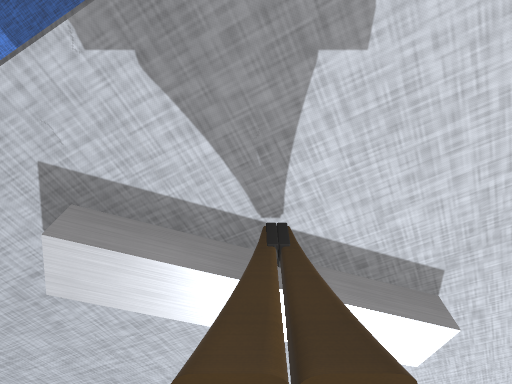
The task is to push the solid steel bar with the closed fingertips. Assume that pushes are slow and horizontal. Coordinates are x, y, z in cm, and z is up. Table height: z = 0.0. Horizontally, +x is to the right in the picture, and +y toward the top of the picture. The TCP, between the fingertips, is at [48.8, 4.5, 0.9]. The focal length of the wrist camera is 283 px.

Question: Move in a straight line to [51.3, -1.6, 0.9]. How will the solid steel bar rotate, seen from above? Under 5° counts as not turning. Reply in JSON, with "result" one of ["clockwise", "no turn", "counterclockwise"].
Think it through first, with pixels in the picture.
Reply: The push goes from [276, 233] to [312, 310].
In the picture, it goes mostly down.
The center of mass is at [264, 295].
The push's line passes right of the center of mass.
Pushing down, right of the center of mass, turns it clockwise.
Answer: {"result": "clockwise"}

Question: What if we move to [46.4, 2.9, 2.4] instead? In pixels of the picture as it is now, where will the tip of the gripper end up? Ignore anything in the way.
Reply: [228, 278]

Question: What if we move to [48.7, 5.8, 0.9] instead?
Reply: [274, 211]
